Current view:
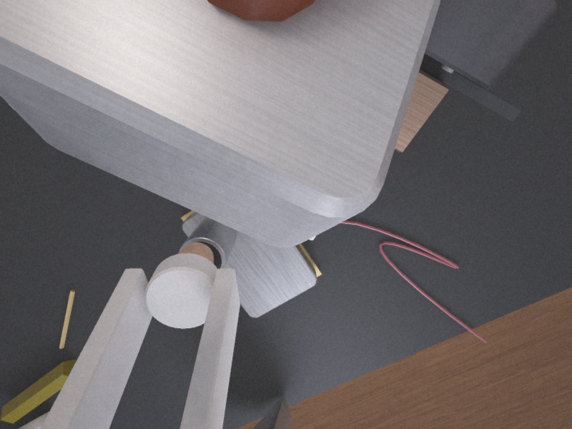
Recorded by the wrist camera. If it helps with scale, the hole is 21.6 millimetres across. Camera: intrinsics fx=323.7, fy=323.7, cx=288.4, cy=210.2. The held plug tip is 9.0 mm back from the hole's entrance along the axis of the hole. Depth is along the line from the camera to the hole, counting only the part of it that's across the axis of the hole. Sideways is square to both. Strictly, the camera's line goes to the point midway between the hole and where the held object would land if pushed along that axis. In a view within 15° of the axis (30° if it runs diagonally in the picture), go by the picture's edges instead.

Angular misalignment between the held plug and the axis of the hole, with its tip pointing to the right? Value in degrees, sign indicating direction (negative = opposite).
-7

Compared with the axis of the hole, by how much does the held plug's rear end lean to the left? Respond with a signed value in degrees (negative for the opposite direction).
-7

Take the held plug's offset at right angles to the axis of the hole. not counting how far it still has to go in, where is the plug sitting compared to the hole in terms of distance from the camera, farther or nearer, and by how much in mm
nearer, 5.1 mm
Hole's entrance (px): x=201, y=260
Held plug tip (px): x=196, y=257
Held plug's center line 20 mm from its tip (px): x=189, y=278
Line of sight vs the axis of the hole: 29 deg
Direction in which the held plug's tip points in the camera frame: [-0.11, -0.34, 0.93]
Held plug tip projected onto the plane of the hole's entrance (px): x=201, y=250
